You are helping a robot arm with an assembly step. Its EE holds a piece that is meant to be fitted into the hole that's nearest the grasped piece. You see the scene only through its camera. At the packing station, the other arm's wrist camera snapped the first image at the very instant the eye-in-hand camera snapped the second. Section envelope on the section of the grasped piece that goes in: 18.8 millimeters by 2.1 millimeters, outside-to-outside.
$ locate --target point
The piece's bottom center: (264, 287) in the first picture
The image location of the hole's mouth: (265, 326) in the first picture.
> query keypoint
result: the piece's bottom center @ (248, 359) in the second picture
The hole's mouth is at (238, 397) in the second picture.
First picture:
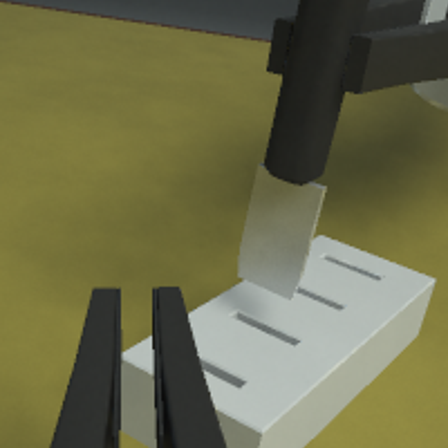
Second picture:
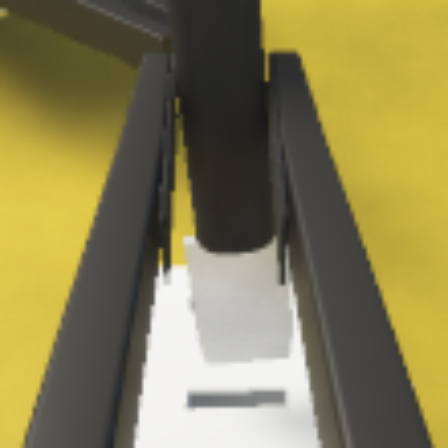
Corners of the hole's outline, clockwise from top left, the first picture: (230, 315), (238, 310), (300, 339), (293, 344)
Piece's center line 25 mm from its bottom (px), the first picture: (284, 205)
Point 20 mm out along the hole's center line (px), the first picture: (278, 264)
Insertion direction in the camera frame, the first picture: [-0.12, 0.86, 0.50]
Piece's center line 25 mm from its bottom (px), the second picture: (239, 270)
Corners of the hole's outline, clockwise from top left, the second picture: (189, 392), (286, 388), (287, 403), (189, 406)
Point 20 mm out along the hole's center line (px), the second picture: (235, 336)
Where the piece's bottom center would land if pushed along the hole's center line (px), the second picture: (249, 395)
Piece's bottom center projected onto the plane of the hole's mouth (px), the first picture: (257, 324)
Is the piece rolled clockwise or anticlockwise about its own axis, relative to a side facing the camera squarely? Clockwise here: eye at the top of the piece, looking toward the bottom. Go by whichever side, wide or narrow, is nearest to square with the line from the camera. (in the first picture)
Clockwise
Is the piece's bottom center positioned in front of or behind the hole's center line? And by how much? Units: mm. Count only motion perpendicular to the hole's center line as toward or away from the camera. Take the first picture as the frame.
0 mm
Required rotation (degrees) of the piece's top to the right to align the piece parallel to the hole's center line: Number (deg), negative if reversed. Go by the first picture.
-1
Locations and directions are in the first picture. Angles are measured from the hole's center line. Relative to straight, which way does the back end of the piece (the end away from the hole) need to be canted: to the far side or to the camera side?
Far side
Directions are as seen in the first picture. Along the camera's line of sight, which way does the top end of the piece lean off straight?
Toward the camera
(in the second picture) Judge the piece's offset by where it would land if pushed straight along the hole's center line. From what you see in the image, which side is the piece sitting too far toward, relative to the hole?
The right
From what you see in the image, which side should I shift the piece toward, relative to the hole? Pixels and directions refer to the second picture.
The left
